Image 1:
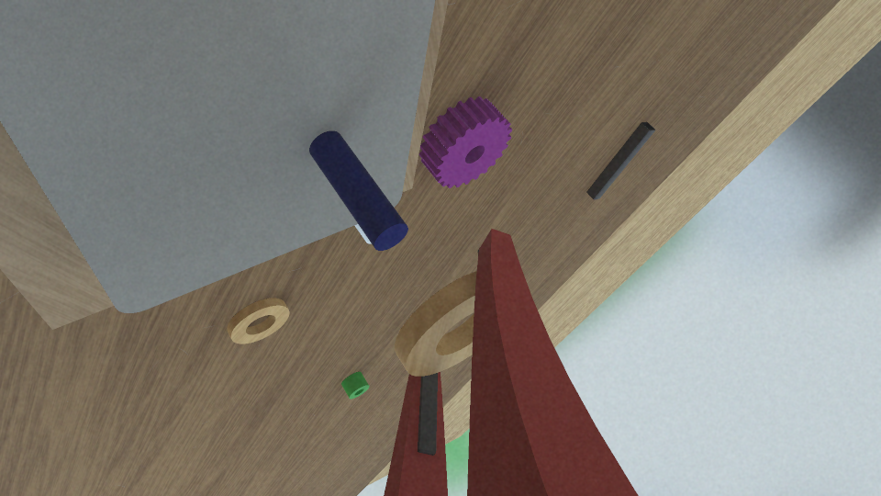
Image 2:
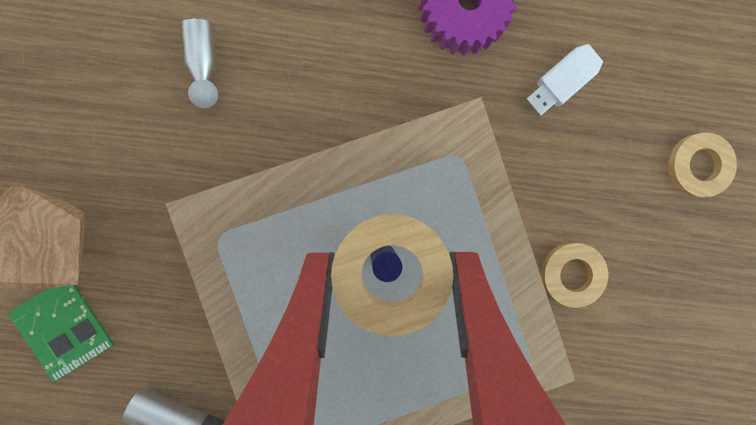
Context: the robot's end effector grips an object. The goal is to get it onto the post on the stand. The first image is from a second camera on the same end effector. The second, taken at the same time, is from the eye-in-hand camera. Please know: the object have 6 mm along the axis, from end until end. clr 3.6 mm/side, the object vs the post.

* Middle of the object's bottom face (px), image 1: (453, 314)
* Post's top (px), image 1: (391, 237)
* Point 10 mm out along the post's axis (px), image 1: (410, 264)
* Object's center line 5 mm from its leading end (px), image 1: (464, 329)
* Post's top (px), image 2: (387, 267)
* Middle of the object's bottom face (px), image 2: (392, 272)
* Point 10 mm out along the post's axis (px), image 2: (388, 271)
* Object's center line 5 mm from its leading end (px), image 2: (392, 275)
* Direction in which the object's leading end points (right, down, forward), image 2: [0.01, -0.08, 1.00]
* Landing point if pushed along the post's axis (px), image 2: (387, 261)
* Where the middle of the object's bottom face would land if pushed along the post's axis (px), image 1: (397, 236)
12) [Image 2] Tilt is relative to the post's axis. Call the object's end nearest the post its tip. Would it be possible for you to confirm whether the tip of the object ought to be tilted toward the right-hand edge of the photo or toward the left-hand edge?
It ought to be tilted toward the left-hand edge.
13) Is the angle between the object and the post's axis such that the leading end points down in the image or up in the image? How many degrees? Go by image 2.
Up, 3.1 degrees
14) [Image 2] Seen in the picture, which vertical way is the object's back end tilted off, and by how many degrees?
Down, 3.1°
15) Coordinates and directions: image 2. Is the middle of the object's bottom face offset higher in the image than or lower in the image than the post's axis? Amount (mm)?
Higher, 2.1 mm
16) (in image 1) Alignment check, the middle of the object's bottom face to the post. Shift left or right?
Left
